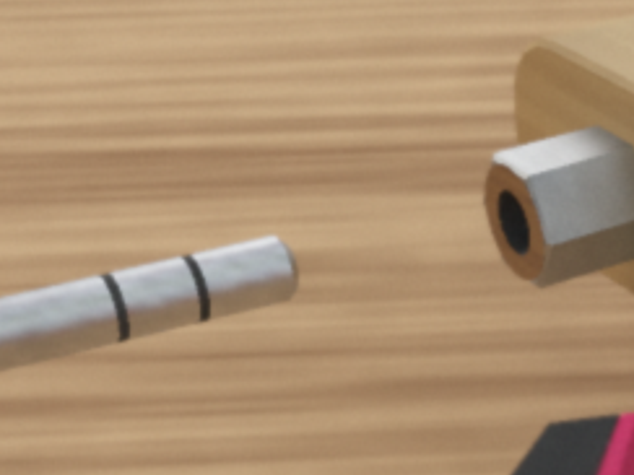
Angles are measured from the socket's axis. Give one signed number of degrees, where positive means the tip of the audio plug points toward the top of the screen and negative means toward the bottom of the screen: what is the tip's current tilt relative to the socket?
-3
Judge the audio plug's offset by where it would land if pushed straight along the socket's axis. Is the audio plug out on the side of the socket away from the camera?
Yes
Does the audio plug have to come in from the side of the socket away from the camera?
Yes
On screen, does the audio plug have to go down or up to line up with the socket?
Down
